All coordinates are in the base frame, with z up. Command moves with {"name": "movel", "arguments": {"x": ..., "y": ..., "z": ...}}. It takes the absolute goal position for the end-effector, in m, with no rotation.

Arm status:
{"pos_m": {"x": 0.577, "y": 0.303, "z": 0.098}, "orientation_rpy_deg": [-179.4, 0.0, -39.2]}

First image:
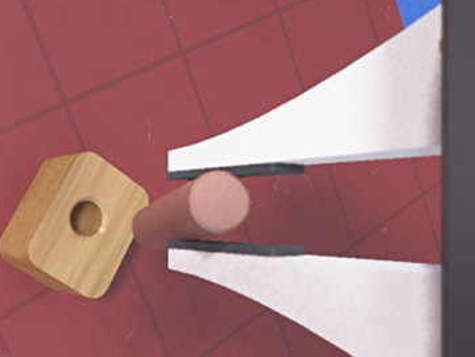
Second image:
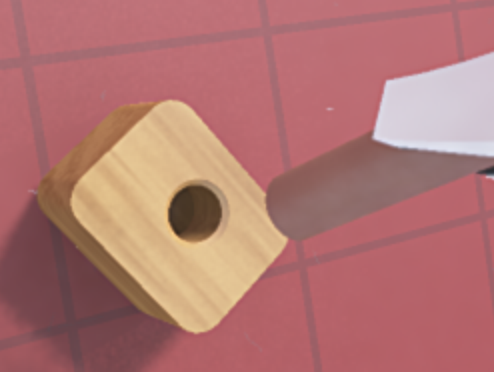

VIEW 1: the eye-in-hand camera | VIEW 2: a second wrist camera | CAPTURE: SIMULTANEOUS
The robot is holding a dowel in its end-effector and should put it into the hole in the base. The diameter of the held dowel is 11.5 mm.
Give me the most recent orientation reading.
[-179.4, 0.0, -39.2]
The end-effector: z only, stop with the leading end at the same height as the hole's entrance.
{"name": "movel", "arguments": {"x": 0.577, "y": 0.303, "z": 0.057}}
